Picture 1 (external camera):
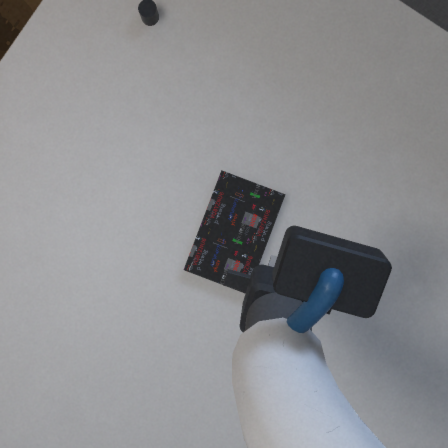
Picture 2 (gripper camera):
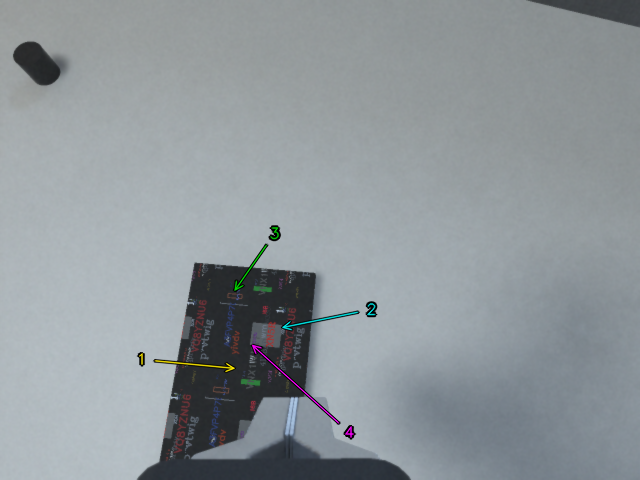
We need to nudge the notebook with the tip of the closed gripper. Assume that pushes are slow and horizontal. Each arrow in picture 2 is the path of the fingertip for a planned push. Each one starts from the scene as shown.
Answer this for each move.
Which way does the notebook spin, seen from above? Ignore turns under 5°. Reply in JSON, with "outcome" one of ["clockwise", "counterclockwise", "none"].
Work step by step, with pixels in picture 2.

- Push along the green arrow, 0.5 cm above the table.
Center of mass: [242, 366]
Path: [266, 245] to [235, 289]
Looking along the push, its line passes 3.4 cm right of the center of mass.
Pushing on the right turns it counterclockwise.
Answer: {"outcome": "counterclockwise"}

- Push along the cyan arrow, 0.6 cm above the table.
Center of mass: [242, 366]
Path: [357, 312] to [283, 327]
Looking along the push, its line passes 1.9 cm right of the center of mass.
Pushing on the right turns it counterclockwise.
Answer: {"outcome": "counterclockwise"}
